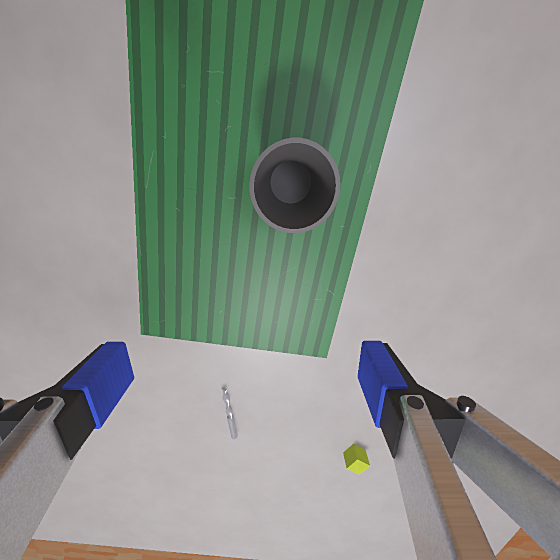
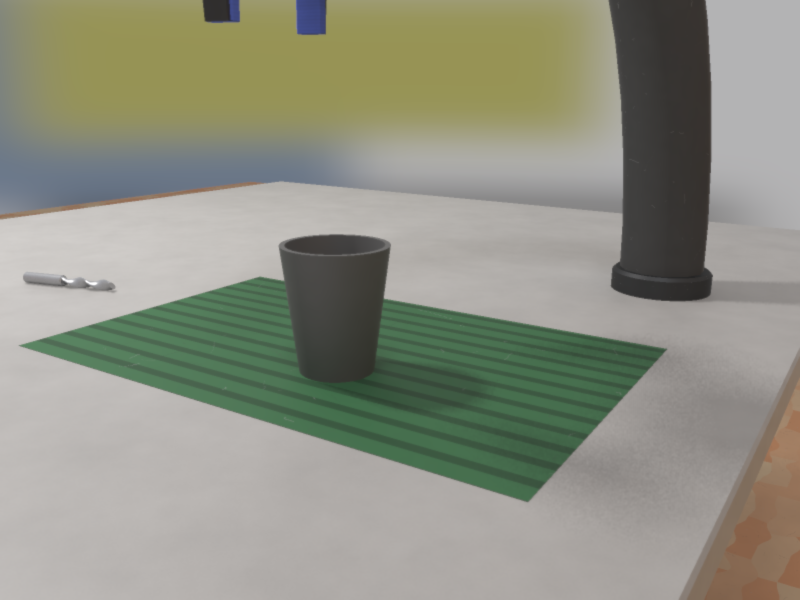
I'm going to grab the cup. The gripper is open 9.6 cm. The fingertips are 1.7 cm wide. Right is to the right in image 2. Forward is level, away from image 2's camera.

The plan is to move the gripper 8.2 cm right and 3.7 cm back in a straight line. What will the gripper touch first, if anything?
Nothing
